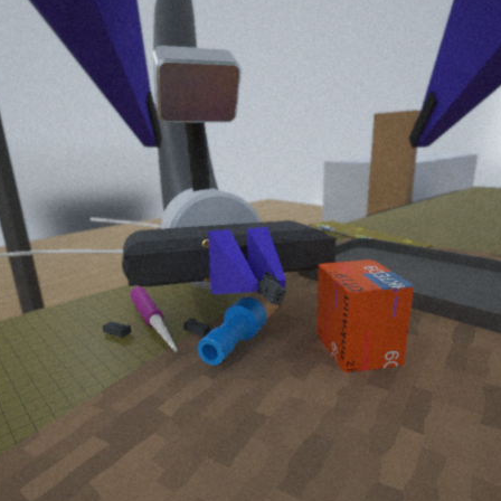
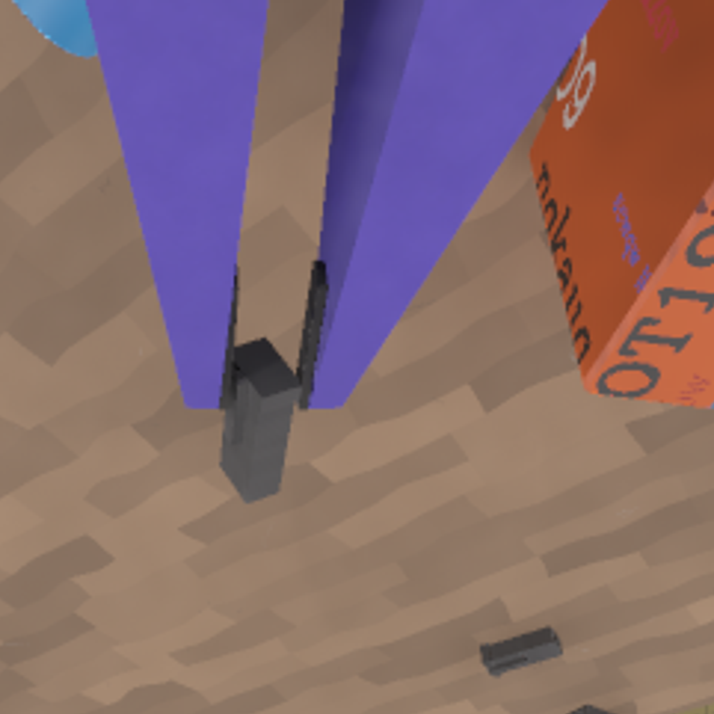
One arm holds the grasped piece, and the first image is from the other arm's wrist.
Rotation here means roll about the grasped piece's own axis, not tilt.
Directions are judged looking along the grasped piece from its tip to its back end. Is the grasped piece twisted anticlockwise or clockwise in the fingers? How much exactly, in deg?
25.0° clockwise
